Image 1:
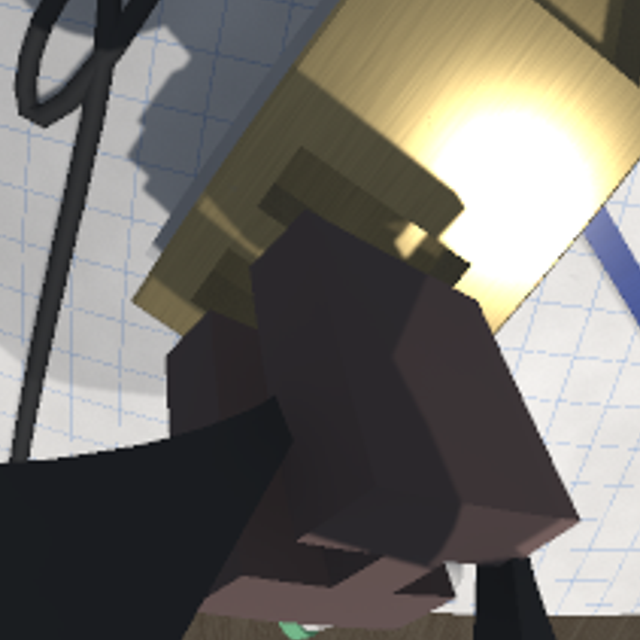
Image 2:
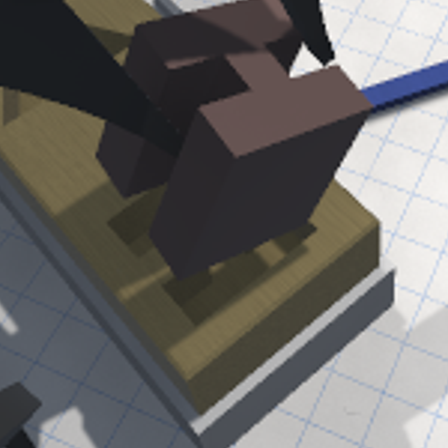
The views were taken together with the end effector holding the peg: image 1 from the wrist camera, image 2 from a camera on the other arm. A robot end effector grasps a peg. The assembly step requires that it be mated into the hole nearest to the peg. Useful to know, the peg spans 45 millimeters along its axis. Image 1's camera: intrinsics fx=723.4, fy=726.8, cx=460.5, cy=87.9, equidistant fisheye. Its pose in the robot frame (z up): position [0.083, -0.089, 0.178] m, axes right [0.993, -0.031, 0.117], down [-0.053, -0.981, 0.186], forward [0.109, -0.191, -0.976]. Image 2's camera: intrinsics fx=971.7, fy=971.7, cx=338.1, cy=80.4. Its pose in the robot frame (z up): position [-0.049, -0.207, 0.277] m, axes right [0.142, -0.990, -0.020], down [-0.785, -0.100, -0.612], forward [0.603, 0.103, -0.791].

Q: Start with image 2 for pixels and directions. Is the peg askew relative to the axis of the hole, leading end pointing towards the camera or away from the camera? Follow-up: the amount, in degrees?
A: Towards, 2°
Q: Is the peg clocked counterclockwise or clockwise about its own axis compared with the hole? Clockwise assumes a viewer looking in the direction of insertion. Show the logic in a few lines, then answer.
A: Across its leading end, its midline runs from (162, 134) to (246, 251)
Matched to the hole, that would run from (157, 136) to (250, 249)
So it's rolled about 4° clockwise
=> Clockwise
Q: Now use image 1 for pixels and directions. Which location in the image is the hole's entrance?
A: (328, 285)
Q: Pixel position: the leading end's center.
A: (323, 330)
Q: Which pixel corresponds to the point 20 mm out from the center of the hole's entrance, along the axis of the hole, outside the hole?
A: (322, 337)
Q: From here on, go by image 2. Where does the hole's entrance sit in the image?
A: (211, 225)
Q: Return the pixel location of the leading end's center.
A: (202, 191)
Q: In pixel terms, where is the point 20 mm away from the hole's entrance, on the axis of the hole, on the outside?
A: (201, 185)
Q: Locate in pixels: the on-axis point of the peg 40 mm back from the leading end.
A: (250, 82)
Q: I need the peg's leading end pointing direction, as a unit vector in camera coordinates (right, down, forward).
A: [-0.36, 0.67, 0.65]
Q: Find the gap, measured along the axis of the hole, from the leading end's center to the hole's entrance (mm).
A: 17.6 mm
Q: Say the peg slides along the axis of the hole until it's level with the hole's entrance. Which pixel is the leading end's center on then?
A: (211, 225)
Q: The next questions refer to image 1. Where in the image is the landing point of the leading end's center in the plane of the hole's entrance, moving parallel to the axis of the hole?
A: (328, 285)
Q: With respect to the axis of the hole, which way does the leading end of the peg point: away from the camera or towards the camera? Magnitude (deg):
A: Towards, 18°
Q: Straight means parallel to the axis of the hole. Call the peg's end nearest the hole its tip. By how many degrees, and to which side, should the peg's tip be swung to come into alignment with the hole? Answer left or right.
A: 15 degrees, right
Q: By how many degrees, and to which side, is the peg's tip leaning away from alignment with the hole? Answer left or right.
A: 15 degrees, left
